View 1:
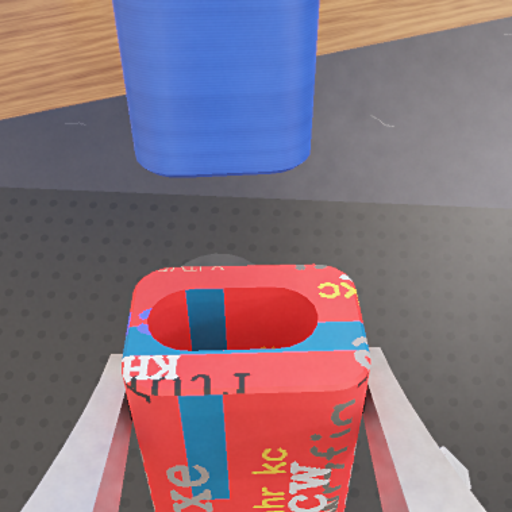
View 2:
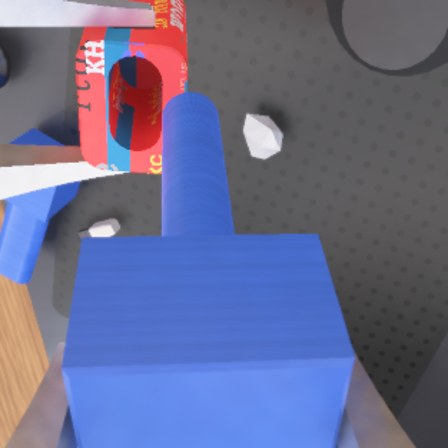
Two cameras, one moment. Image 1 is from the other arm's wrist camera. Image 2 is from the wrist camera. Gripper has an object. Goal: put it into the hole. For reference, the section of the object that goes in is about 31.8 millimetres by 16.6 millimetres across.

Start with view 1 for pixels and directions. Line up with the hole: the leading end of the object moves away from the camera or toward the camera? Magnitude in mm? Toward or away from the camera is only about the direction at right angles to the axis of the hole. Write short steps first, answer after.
View 1: tip at (224, 156), hole at (233, 317)
View 2: tip at (190, 141), hole at (135, 105)
Let g be the gap along the axis, d the offset away from view 1's camera, and s the offset to the right in view 1
s ≈ -0.3 mm
In view 1 it looks 29.6 mm out along the axis: 0.73 g + 0.68 d = 29.6
In view 2 it looks 17.4 mm across the axis (right is positive): 0.99 d + 0.13 s = 17.4
Solving: g = 24.1 mm, d = 17.6 mm
Answer: 17.6 mm toward
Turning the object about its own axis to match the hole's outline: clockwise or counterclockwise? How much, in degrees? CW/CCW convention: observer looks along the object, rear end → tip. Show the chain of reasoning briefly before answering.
Across its tip, its midline runs from (144, 159) to (302, 153)
Matched to the hole, that would run from (144, 157) to (302, 155)
So it's rolled about 4° counterclockwise
Answer: 4 degrees clockwise
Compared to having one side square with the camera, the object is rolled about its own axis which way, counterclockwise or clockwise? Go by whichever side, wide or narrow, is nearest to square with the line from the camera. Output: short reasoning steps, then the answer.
Across its tip, its midline runs from (144, 159) to (302, 153)
Square to the camera, that would run from (144, 158) to (302, 154)
So it's rolled about 2° counterclockwise
Answer: counterclockwise
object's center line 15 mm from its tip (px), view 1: (220, 73)
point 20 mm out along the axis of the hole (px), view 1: (229, 230)
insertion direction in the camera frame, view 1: [-0.01, 0.71, 0.71]
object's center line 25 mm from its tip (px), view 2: (193, 183)
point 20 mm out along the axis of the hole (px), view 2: (132, 133)
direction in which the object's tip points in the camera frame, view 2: [-0.10, -0.67, 0.74]
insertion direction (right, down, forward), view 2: [-0.09, -0.67, 0.74]
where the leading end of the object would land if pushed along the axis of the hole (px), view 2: (189, 107)
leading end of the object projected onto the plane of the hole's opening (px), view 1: (229, 260)
